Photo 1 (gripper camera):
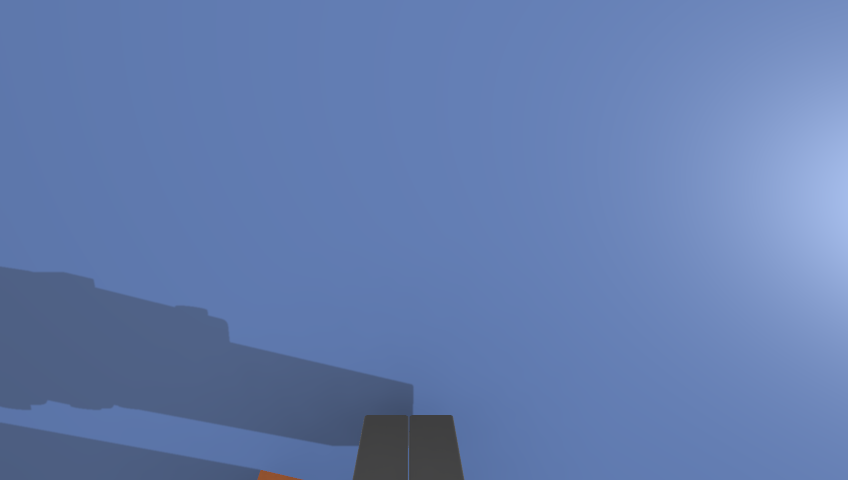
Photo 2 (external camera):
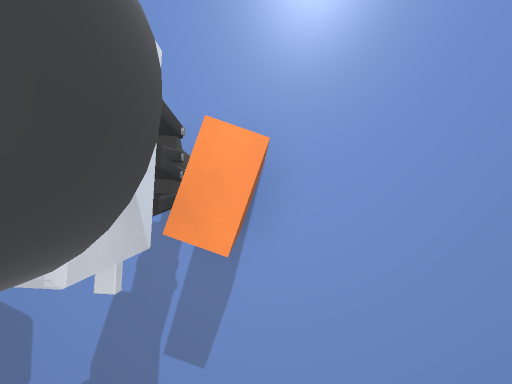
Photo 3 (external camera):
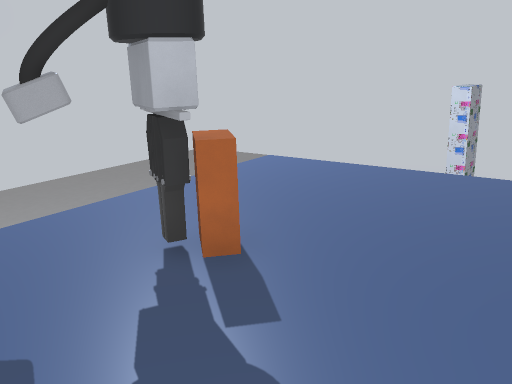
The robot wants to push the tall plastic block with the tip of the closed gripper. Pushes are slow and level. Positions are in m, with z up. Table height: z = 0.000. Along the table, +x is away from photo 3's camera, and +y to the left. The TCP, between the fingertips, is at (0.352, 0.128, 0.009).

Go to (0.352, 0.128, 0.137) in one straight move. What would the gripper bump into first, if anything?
Nothing
